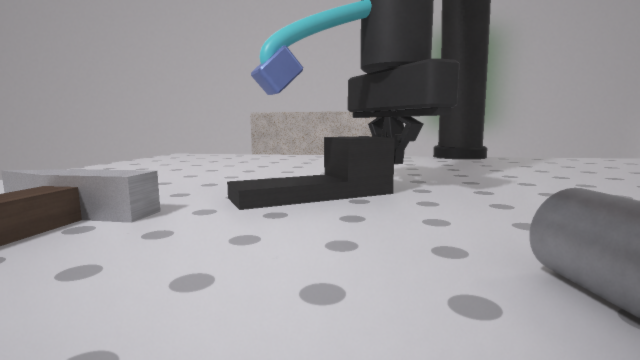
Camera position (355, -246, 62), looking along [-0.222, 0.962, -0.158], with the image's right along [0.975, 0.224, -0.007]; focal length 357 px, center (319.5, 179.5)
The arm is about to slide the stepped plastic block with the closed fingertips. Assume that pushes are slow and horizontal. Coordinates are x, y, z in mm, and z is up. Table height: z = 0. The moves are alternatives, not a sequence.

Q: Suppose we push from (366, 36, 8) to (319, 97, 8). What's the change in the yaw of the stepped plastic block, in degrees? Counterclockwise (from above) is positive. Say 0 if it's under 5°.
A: 51

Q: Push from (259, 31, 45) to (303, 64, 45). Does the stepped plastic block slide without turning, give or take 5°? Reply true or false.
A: true

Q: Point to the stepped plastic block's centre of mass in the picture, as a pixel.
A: (333, 173)

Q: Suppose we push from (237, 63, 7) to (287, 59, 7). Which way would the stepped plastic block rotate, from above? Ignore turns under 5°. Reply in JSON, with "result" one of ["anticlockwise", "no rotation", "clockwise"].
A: {"result": "anticlockwise"}

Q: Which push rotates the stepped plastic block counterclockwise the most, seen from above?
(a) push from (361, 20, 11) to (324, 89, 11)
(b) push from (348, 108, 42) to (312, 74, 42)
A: (a)

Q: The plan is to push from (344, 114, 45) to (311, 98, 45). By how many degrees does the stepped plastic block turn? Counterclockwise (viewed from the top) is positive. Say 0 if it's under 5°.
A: 6

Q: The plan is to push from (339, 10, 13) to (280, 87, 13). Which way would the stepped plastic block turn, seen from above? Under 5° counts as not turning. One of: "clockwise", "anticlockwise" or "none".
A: anticlockwise
